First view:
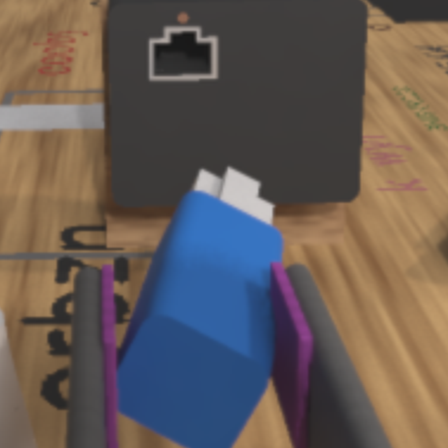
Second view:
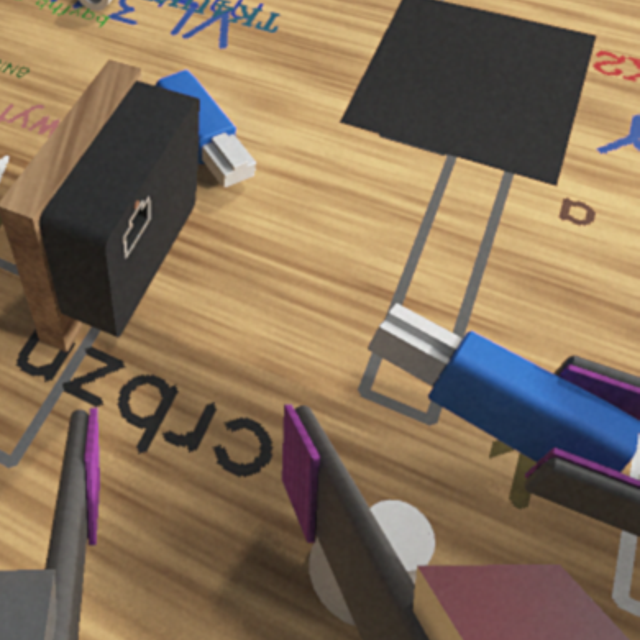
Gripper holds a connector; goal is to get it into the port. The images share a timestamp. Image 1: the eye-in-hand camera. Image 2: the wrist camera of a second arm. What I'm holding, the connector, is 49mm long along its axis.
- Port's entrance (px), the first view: (182, 58)
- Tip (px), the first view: (227, 205)
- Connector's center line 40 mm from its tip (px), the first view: (196, 344)
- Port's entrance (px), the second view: (137, 227)
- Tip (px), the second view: (381, 326)
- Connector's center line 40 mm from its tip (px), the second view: (571, 432)
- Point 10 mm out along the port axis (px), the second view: (175, 241)
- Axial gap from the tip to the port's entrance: 59 mm
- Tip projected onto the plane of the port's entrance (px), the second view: (141, 238)
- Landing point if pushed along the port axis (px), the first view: (191, 89)
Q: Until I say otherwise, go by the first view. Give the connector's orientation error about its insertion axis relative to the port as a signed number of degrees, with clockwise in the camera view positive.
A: 25°
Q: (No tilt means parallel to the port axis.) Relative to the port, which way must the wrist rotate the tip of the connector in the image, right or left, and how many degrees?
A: Left, 11 degrees
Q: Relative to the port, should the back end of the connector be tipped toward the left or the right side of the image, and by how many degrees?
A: Toward the right side, 11 degrees
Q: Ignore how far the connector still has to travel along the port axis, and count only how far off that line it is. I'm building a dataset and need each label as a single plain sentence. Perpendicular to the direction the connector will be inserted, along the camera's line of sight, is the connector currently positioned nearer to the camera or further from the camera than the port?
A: It is positioned further from the camera.
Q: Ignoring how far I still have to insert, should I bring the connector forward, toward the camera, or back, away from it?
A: I should bring it forward.
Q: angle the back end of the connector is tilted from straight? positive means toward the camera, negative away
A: +4°
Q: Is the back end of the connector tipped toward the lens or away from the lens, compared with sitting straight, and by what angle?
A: Toward the lens, 4°
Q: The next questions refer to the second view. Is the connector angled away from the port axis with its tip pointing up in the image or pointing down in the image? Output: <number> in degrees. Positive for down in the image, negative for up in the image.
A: -9
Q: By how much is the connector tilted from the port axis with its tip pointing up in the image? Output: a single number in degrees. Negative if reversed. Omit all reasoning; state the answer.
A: 9
